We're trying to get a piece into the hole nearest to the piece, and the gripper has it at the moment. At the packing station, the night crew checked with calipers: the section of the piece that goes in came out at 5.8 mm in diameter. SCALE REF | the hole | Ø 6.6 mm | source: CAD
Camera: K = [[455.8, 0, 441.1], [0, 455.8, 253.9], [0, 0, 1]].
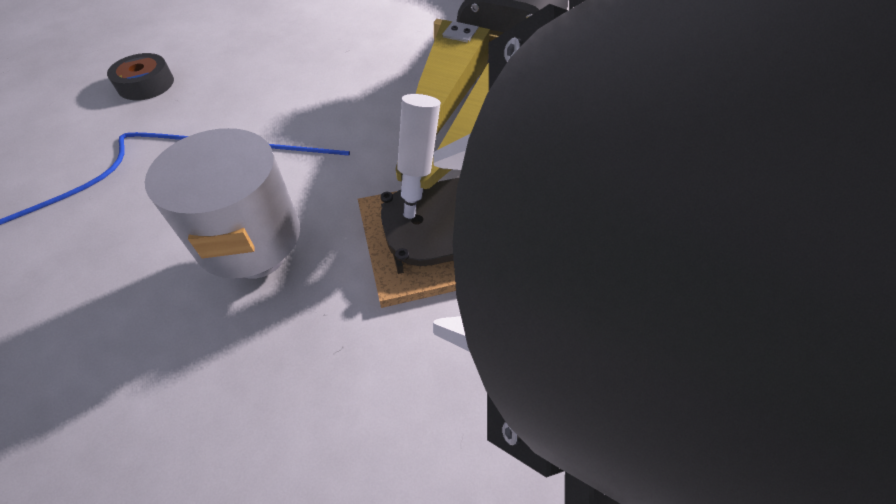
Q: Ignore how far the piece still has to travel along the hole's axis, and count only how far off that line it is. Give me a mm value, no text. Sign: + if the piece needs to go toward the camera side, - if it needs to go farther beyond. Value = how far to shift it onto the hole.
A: 2

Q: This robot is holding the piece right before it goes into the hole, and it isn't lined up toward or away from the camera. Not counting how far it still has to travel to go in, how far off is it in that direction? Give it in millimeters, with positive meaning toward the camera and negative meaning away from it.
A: -2 mm

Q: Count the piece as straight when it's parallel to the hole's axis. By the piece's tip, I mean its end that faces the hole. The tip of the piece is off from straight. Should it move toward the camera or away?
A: away

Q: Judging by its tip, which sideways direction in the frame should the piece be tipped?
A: Right

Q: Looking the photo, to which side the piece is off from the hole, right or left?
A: Left
